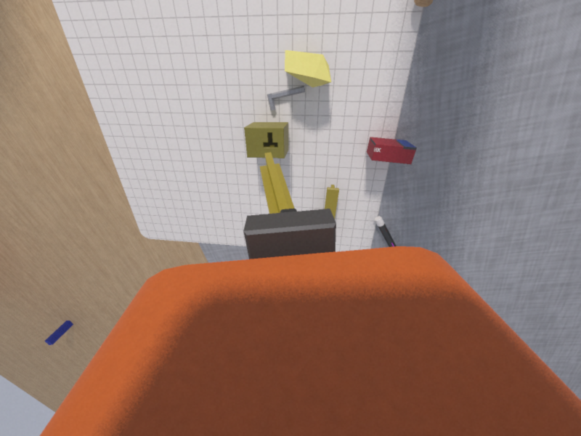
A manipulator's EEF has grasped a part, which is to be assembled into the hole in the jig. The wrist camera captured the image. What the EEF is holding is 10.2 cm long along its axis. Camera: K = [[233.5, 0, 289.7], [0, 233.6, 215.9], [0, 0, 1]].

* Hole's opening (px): (270, 140)
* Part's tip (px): (268, 161)
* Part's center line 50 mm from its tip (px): (278, 194)
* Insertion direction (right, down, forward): [0.12, -0.49, 0.86]
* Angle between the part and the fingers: 15.0 degrees
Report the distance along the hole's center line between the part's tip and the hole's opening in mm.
Unclear at this size: probably 61 to 92 mm. A closer look would settle it.
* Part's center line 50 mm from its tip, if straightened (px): (254, 182)
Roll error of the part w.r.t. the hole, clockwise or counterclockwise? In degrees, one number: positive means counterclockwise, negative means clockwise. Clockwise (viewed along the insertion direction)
3.6
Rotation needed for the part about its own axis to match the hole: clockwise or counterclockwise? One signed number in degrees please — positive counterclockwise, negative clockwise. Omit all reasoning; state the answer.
-3.6
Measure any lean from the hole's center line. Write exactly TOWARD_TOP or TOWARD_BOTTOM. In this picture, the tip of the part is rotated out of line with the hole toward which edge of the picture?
TOWARD_TOP
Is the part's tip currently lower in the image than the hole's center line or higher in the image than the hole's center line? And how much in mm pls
Higher, 1 mm
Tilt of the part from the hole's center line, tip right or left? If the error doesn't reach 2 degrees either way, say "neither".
Left
